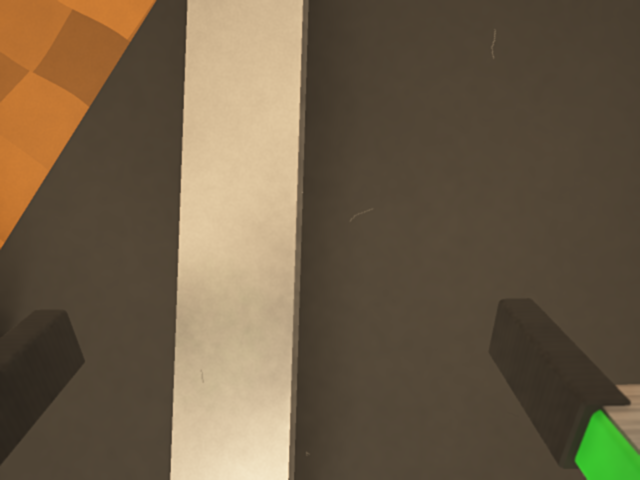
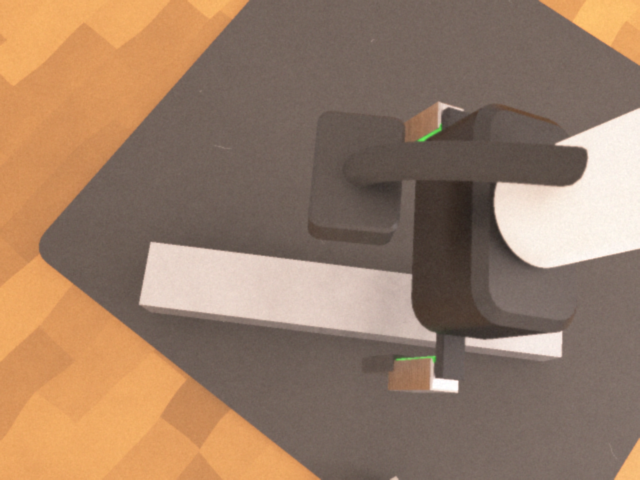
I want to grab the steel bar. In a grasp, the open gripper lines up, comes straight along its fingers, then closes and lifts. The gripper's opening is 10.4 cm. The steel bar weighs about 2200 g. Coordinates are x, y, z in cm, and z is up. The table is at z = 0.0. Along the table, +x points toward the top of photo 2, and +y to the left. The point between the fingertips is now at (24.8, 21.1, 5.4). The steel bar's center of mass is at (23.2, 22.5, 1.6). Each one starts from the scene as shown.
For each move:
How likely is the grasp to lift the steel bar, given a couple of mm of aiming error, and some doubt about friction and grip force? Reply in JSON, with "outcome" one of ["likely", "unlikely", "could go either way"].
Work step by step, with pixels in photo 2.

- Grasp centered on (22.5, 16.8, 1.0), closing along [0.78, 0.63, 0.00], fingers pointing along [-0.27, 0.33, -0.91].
Open fingertips: (389, 250) and (504, 384)
Their height above the table: 1.0 cm
Way in: clear.
The fingers overlap it by 2.6 cm from their tips.
They meet a corner or a slope.
That's too steep for friction to hold.
Answer: {"outcome": "unlikely"}

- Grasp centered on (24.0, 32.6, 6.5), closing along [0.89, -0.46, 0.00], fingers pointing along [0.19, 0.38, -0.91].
Open fingertips: (113, 361) and (213, 189)
Their height above the table: 6.5 cm
Way in: clear.
Between the pads: nothing. They close 3.4 cm short of it.
Answer: {"outcome": "unlikely"}
